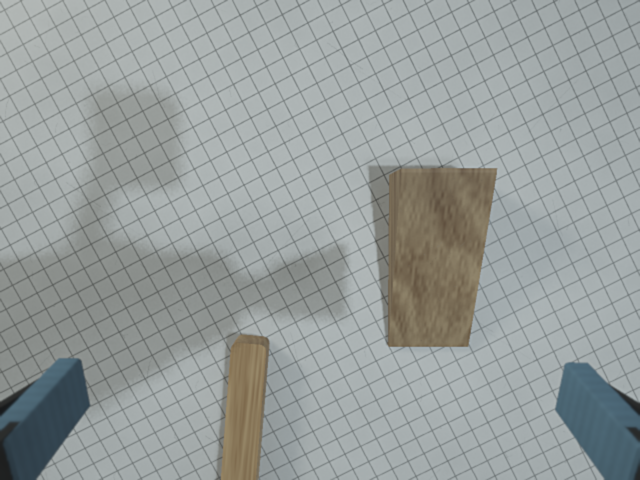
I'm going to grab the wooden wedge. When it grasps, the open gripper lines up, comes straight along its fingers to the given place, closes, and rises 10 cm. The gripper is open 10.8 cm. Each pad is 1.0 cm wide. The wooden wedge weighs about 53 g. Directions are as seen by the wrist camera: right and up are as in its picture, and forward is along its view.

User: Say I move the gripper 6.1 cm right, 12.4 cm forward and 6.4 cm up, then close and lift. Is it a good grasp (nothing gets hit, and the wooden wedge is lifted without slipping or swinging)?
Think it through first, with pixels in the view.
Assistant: Open fingertips: [334, 177] and [548, 179]
Their height above the table: 1.8 cm
Way in: clear.
The fingers overlap it by 1.9 cm from their tips.
Width at the pads: 4.4 cm
Once gripped, the pads press on it head-on.
Weight: about 53 g
Center of mass: [434, 238]
The pads can hold that.
Answer: Yes.

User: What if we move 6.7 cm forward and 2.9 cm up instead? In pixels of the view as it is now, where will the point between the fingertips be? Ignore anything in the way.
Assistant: [321, 250]

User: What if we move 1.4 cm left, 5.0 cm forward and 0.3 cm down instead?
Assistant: [280, 345]

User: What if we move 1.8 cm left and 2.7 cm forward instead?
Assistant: [260, 353]

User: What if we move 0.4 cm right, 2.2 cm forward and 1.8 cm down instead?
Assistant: [336, 423]

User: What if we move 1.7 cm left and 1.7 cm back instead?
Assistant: [233, 412]

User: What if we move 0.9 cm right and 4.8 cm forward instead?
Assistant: [348, 337]

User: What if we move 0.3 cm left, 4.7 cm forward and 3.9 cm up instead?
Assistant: [312, 222]
